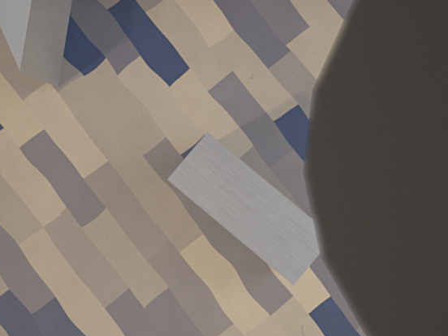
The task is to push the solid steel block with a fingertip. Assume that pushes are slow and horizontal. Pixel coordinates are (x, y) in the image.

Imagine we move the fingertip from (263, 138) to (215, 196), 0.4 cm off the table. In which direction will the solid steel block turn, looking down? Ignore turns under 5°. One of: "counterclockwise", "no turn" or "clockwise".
counterclockwise
